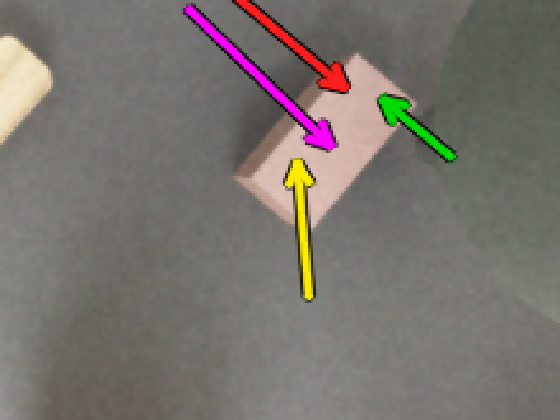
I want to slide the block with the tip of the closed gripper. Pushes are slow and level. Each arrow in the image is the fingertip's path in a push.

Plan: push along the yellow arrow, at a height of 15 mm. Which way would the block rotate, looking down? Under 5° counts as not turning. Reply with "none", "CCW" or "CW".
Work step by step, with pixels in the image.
The push goes from [308, 296] to [297, 163].
In the image, it goes mostly up.
The center of mass is at [319, 142].
The push's line passes left of the center of mass.
Pushing up, left of the center of mass, turns it clockwise.
Answer: CW
